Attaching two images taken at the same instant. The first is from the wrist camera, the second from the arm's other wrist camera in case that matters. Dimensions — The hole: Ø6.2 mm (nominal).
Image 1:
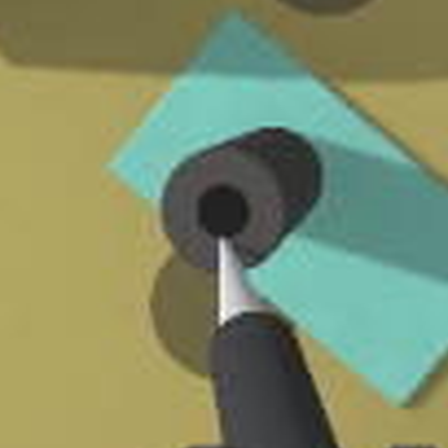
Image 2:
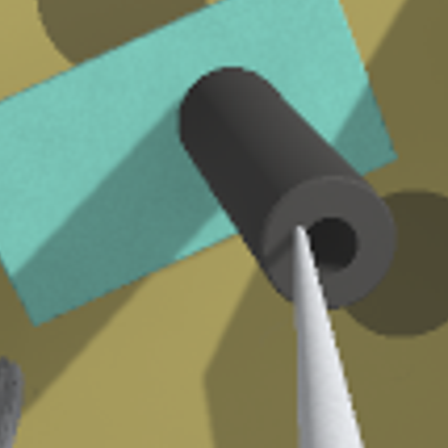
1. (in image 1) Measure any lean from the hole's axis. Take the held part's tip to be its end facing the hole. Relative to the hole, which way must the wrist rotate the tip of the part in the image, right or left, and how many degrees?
Right, 10 degrees
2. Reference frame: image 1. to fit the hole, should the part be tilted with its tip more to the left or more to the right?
right
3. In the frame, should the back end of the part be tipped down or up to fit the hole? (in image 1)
up
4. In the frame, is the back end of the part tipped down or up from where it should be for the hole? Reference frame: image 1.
down
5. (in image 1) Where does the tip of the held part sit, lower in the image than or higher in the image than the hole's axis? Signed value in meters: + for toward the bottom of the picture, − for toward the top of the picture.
0.004
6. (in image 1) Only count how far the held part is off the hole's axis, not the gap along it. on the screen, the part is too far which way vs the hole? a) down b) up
a
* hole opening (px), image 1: [223, 211]
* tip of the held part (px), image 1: [223, 244]
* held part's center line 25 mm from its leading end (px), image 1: [236, 290]
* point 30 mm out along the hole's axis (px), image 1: [183, 238]
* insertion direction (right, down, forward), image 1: [0.00, -0.26, 0.97]
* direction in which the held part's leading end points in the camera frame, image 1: [-0.18, -0.34, 0.92]
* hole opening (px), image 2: [329, 245]
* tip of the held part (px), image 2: [299, 232]
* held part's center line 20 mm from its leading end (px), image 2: [311, 317]
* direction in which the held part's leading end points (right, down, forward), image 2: [-0.06, -0.53, 0.85]
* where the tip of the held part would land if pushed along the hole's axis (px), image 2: [299, 231]
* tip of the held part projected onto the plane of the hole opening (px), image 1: [224, 243]
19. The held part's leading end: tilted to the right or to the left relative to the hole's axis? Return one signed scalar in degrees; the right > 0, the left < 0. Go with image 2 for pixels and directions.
9
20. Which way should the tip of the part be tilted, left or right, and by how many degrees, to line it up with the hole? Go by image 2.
Left, 9 degrees
